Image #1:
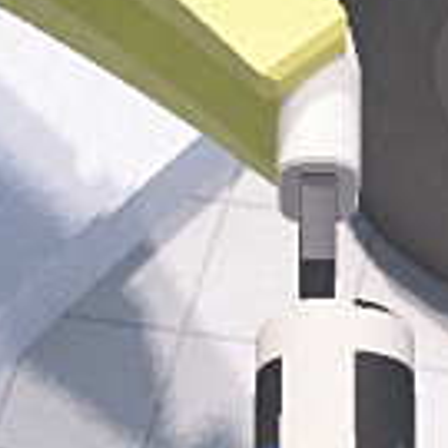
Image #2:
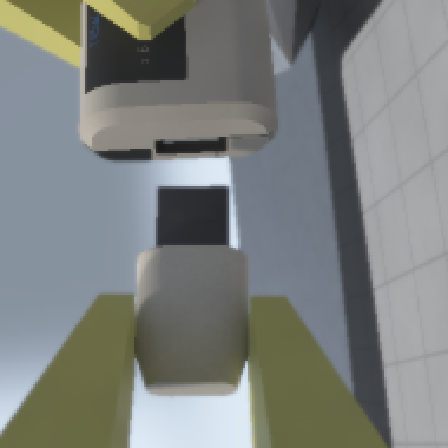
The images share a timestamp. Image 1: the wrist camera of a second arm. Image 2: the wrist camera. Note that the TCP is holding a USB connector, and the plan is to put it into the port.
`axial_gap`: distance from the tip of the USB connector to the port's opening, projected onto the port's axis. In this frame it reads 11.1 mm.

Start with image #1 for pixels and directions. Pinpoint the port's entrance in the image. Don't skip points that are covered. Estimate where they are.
x=350, y=364
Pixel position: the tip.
x=317, y=281
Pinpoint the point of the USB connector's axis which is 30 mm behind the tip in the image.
x=318, y=74
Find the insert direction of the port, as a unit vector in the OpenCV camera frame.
[0.00, 0.95, -0.31]
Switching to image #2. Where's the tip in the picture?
x=193, y=191
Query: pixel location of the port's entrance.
x=191, y=145
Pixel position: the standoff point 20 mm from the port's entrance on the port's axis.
x=196, y=249
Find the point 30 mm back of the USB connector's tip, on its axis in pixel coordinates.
x=191, y=363
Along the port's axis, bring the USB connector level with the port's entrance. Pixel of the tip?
x=191, y=134
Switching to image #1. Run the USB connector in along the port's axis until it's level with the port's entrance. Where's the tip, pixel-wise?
x=317, y=364
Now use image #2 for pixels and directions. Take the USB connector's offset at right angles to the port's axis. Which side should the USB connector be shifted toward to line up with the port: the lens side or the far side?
the far side
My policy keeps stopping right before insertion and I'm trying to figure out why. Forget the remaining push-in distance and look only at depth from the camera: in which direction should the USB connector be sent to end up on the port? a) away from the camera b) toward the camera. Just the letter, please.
a
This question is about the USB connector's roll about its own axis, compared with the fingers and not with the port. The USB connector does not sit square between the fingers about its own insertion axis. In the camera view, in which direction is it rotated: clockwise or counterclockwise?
Counterclockwise
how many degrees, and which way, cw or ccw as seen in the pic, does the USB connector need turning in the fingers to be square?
3.0° cw
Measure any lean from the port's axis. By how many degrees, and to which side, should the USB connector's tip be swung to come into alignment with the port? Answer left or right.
3.1 degrees, left
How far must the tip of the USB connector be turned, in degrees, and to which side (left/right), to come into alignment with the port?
3.1 degrees, left
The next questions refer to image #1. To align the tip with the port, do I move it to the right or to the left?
right
